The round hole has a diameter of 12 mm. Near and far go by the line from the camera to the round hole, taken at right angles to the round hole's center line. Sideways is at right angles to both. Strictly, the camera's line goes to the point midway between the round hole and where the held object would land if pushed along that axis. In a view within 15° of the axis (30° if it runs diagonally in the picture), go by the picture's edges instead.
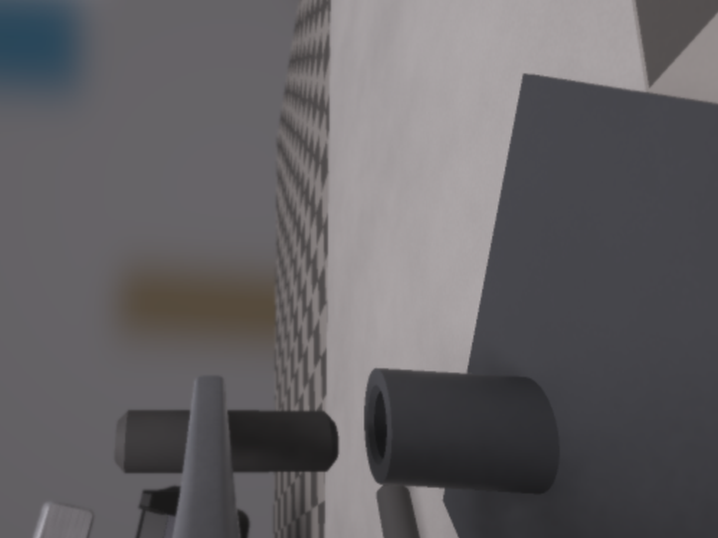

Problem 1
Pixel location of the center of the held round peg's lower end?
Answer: [333, 440]
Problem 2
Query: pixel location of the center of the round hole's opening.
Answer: [376, 424]
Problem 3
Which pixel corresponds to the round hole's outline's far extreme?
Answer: [369, 424]
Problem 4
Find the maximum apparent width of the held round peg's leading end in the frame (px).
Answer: 40
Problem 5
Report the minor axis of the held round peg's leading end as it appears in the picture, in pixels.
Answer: 10
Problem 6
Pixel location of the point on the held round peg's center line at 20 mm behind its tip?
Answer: [224, 440]
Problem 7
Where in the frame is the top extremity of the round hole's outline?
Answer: [375, 390]
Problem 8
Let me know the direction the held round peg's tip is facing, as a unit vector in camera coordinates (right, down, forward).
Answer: [0.99, 0.04, 0.10]
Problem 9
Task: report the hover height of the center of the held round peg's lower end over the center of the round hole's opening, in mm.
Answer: 9
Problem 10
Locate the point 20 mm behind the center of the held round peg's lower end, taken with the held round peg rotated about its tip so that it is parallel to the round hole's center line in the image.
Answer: [224, 433]
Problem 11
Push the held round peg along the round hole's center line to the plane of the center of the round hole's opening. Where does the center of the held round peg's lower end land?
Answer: [380, 443]
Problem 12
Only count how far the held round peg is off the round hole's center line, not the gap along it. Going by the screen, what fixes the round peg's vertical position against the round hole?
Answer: Bring it higher
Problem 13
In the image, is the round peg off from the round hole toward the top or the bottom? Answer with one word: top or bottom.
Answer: bottom
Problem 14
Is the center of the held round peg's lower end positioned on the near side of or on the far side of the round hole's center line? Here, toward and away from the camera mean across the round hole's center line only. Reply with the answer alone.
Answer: near side
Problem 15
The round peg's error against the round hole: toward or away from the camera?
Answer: Toward
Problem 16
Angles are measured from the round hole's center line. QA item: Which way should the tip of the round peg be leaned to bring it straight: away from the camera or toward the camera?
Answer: The tip should be leaned 5° toward the camera.
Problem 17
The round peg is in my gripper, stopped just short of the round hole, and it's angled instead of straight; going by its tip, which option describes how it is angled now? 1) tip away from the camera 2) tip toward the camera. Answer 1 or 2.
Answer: 1
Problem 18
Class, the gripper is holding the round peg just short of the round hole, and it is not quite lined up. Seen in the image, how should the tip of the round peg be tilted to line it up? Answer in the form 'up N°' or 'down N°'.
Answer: down 3°
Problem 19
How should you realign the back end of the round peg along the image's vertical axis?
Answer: Tilt it up
